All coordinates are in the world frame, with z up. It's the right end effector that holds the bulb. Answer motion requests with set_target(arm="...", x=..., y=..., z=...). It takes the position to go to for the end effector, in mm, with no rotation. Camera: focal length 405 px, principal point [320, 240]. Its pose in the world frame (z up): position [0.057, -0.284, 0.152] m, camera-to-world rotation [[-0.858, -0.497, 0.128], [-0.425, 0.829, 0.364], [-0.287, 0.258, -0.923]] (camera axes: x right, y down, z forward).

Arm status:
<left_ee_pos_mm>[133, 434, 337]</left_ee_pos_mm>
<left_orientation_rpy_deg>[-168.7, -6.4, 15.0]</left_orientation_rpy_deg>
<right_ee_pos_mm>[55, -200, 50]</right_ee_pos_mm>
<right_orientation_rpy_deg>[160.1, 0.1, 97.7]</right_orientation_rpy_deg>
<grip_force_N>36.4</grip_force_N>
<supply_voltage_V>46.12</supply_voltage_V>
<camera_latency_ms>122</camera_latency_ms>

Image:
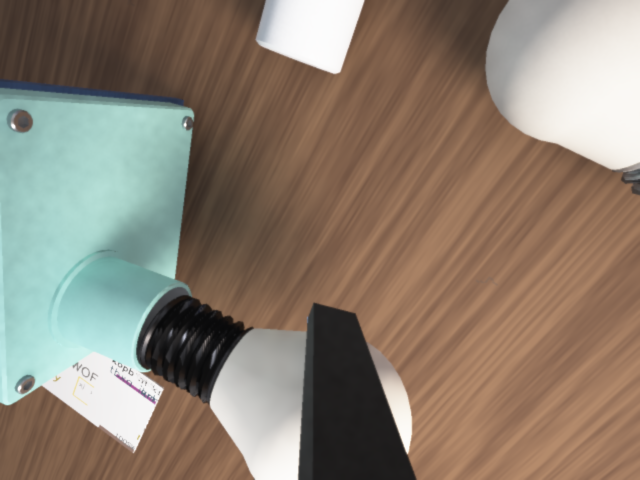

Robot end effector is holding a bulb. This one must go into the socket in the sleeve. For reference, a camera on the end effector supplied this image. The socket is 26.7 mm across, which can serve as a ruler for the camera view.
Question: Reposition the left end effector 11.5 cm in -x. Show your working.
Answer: Now at [133, 434, 337]
Move by [-115, 0, 0]
x: 133 - 115 = 18
y: 434 + 0 = 434
z: 337 + 0 = 337
So: set_target(arm="left", x=18, y=434, z=337)

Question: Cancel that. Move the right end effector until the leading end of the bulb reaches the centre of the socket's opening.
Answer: set_target(arm="right", x=56, y=-200, z=49)
